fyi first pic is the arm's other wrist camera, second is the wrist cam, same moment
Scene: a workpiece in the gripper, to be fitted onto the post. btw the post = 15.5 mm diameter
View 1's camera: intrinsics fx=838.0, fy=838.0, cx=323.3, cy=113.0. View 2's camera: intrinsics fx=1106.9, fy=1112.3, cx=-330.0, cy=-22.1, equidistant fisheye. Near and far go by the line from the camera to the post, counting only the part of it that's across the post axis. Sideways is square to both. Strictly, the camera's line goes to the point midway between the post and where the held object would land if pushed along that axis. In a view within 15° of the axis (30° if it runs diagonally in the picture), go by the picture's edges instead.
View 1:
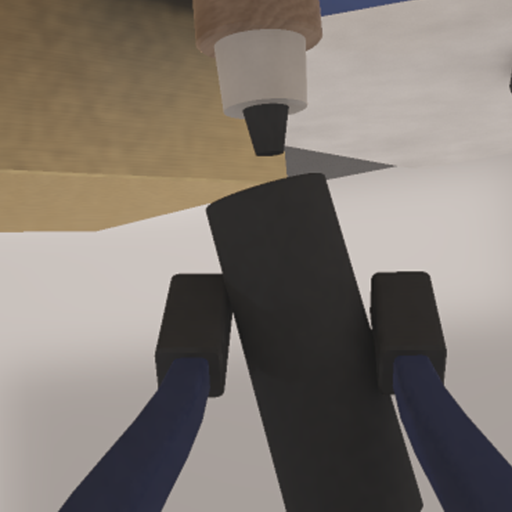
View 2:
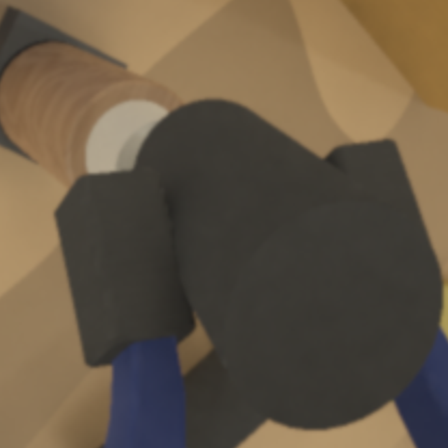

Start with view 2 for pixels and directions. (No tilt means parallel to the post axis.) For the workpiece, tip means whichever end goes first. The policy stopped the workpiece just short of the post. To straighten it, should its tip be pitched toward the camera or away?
Its tip should be pitched toward the camera.
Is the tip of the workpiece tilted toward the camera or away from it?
away
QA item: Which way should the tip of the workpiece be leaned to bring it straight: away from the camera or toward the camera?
The tip should be leaned 10° toward the camera.
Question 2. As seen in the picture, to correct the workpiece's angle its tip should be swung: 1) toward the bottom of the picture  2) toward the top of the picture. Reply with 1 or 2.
1
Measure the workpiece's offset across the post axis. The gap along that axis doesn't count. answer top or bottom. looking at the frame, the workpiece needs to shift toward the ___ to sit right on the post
bottom
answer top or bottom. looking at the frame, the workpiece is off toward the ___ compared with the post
top
